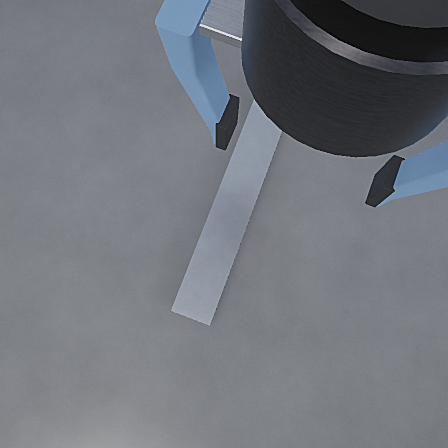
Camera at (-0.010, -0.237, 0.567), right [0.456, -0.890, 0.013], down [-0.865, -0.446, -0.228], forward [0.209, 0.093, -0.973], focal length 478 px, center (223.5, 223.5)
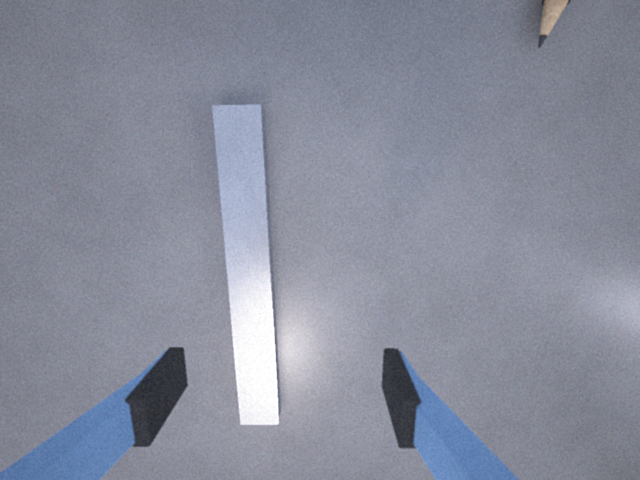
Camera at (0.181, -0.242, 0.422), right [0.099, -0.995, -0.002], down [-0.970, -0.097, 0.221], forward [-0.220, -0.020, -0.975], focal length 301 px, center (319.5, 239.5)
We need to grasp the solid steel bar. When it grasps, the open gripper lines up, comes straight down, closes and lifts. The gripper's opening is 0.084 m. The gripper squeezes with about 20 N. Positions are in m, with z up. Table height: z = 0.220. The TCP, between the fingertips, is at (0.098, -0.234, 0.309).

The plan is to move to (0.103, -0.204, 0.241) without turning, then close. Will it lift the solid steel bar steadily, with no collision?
No.

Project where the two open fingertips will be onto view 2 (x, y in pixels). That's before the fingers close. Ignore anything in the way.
(184, 288) and (314, 289)

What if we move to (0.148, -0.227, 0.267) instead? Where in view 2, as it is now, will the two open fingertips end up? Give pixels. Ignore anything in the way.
(207, 232) and (366, 233)

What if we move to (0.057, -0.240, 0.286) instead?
(216, 407) and (373, 408)

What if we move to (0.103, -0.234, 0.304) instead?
(191, 349) and (381, 350)

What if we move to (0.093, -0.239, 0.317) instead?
(188, 390) and (395, 391)
